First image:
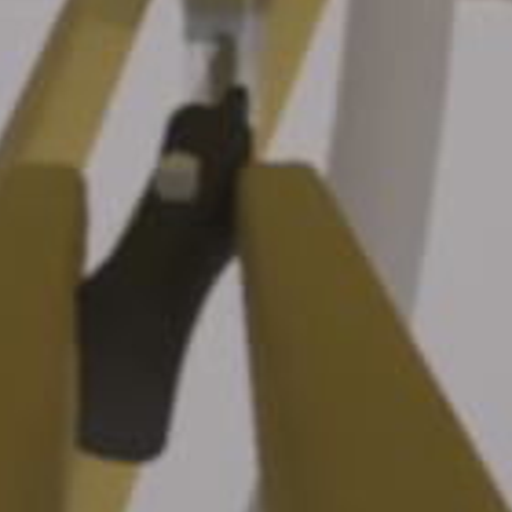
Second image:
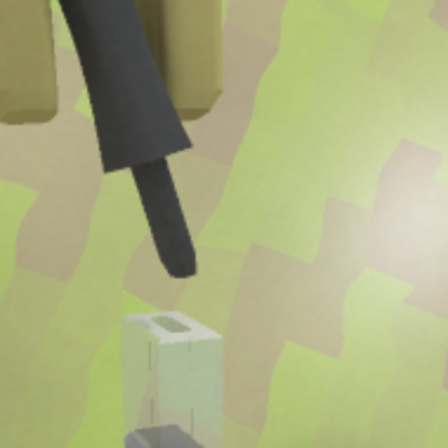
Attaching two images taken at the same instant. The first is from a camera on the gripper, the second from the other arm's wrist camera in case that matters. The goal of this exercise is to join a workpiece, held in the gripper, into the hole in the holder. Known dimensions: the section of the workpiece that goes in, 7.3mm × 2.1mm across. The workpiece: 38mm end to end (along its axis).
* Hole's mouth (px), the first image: (222, 72)
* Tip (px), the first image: (241, 112)
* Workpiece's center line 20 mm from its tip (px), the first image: (184, 231)
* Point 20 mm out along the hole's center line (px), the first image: (232, 217)
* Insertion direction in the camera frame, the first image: [-0.04, -0.53, 0.84]
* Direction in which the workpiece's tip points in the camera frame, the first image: [0.22, -0.39, 0.89]
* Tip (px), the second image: (183, 275)
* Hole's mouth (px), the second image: (169, 324)
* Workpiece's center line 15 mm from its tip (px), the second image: (138, 134)
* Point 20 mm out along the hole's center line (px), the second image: (166, 129)
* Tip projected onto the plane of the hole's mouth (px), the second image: (183, 323)
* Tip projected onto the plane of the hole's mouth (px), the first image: (238, 77)
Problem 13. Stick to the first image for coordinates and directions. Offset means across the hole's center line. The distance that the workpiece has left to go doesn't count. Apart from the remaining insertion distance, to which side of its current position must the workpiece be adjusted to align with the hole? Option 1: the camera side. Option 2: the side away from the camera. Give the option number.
1
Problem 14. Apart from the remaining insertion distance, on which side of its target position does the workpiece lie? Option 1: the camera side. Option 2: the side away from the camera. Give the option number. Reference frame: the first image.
2
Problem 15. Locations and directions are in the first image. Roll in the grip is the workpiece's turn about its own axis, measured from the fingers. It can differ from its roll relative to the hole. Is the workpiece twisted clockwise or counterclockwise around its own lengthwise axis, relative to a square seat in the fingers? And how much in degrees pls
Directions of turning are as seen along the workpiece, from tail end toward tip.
1 degree clockwise
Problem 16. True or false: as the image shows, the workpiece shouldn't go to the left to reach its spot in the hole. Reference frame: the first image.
False
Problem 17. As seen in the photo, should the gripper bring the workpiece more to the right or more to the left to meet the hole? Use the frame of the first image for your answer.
It should bring it more to the left.
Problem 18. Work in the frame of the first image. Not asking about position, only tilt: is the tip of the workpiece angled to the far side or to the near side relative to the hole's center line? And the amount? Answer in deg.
10 degrees to the far side
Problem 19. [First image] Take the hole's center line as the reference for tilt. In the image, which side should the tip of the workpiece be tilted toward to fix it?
Left
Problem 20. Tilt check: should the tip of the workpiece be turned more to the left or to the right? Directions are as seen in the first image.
left
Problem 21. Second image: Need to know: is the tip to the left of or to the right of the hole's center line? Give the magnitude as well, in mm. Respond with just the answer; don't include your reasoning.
1.5 mm right
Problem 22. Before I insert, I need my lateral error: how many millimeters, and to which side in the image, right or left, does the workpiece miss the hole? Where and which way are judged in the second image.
1.5 mm, right
